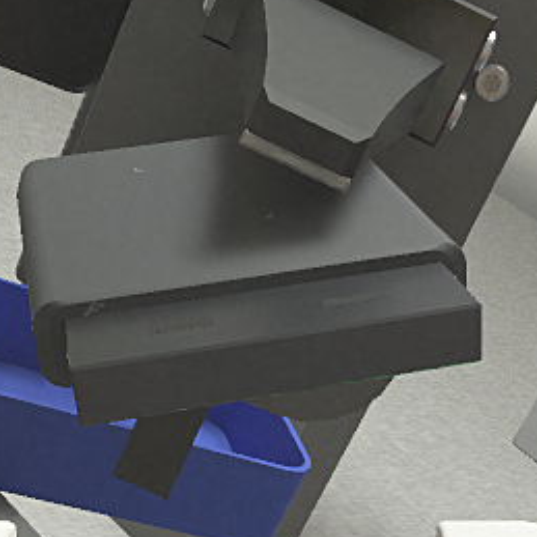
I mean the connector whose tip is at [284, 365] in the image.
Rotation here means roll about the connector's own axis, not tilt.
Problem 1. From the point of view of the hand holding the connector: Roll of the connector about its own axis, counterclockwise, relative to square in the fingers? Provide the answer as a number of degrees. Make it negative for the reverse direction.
-29.3
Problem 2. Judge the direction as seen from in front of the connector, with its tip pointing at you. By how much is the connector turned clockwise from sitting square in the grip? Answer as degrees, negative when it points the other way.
-29.3
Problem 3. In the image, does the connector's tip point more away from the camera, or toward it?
Toward
